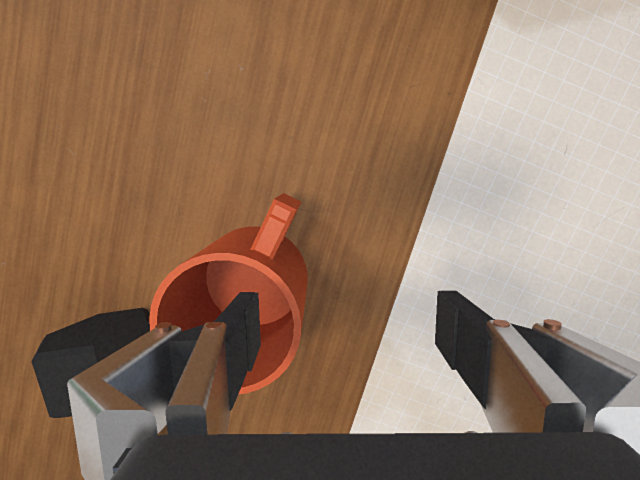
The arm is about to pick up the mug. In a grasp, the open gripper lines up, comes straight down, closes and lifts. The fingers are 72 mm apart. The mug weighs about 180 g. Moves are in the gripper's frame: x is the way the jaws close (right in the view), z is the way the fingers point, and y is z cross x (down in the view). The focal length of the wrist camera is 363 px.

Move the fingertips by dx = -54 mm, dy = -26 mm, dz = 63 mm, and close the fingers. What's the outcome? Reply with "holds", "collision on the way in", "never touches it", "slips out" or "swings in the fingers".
holds

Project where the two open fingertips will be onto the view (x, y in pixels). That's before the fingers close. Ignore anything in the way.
(181, 231) and (308, 230)

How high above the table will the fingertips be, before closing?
38 mm

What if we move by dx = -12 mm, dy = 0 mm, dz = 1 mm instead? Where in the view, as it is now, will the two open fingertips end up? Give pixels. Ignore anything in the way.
(231, 317) and (405, 316)

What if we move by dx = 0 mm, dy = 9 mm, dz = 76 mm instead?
(280, 282) and (397, 281)
